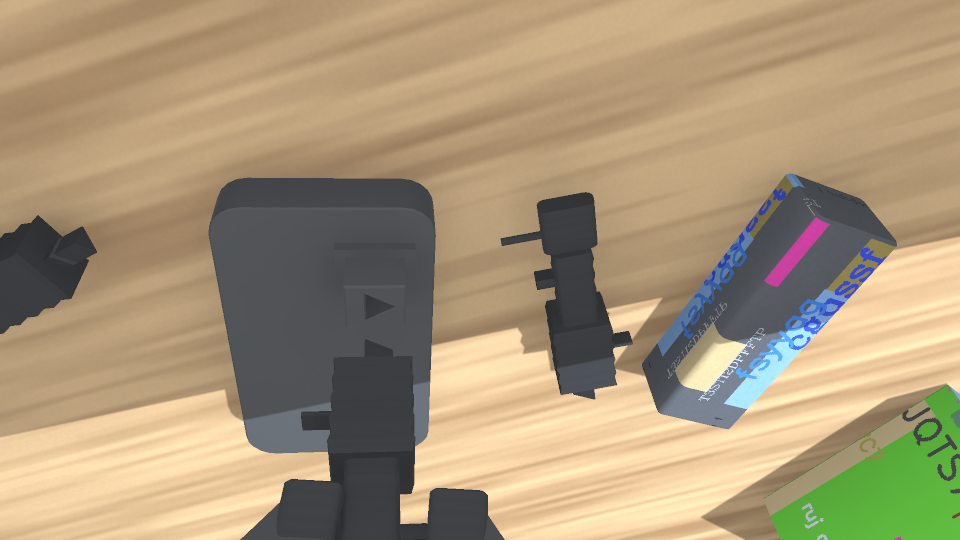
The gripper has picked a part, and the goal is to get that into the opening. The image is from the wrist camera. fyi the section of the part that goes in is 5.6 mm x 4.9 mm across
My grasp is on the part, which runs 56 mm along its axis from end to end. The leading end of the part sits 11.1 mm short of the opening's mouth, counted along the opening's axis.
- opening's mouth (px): (375, 307)
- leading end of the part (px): (374, 349)
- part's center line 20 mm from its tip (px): (372, 439)
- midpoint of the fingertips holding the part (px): (387, 499)
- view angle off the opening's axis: 42°
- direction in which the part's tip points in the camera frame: [-0.09, -0.63, 0.77]
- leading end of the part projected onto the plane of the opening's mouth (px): (375, 307)
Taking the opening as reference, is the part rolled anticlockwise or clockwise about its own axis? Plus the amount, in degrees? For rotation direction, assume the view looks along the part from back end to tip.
0°
